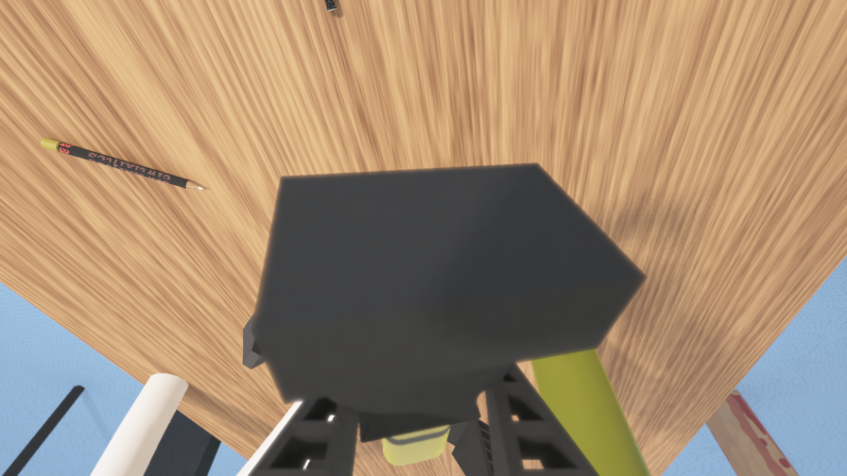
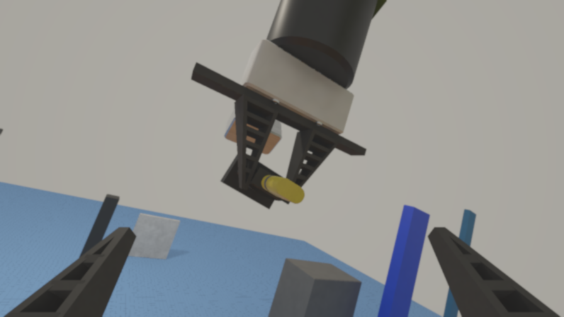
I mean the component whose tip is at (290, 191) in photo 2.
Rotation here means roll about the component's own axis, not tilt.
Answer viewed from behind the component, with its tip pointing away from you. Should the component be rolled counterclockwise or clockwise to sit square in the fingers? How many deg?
12° clockwise

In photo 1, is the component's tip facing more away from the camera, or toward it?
Away

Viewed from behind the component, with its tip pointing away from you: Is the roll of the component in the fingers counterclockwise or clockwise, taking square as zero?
Counterclockwise

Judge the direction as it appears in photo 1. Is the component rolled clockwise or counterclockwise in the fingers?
Counterclockwise

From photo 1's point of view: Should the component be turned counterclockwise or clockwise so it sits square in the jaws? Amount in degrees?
12° clockwise
